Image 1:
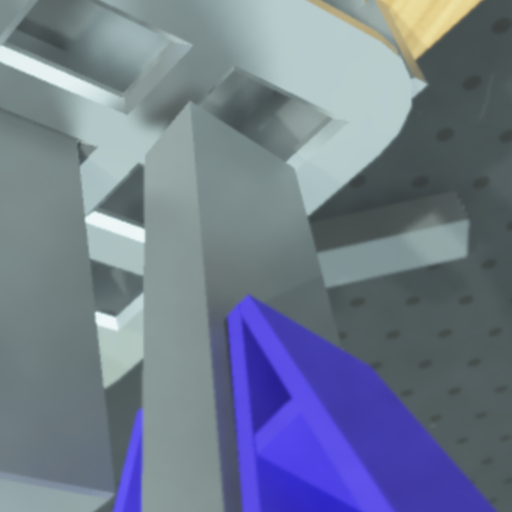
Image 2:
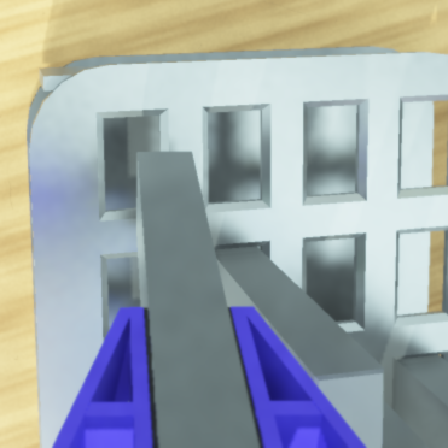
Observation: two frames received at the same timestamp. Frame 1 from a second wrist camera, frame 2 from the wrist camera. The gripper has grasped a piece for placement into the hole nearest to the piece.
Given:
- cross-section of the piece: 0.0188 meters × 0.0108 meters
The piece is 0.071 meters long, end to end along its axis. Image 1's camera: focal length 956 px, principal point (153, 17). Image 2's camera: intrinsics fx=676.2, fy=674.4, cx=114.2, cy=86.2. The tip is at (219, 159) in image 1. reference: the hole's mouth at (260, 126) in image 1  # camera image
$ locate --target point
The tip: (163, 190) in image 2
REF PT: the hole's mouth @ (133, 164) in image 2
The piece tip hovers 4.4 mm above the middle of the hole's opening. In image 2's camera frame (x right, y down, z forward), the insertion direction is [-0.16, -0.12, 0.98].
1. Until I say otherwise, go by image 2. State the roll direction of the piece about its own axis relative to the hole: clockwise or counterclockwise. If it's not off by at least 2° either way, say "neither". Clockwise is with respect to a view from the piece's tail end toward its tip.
neither
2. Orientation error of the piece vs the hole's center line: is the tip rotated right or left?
Right
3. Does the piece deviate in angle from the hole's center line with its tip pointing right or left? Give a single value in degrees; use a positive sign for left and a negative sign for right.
-8
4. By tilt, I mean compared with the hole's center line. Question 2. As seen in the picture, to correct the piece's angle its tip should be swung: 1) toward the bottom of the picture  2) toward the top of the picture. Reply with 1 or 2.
1
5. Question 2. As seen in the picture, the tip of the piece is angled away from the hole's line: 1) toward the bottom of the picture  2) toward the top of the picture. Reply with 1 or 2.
2
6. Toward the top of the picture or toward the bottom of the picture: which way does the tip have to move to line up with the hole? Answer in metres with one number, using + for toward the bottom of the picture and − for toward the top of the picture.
-0.0046
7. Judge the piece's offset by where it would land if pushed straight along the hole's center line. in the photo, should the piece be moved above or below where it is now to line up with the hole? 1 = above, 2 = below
1
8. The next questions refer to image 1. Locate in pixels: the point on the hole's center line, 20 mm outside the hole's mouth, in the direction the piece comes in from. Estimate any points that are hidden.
(294, 236)
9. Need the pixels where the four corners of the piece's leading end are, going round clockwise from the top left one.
(190, 103), (289, 166), (247, 213), (149, 153)
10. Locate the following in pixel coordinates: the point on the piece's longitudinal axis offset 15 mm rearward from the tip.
(227, 221)
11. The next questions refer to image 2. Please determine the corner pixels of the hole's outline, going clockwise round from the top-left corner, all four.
(103, 119), (161, 116), (162, 209), (106, 213)
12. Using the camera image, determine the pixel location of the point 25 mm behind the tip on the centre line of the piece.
(173, 269)
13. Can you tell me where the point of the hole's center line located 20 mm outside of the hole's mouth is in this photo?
(154, 190)
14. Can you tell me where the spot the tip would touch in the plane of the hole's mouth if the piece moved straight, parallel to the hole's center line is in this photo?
(158, 185)
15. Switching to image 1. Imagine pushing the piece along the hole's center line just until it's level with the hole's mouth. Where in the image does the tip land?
(213, 137)
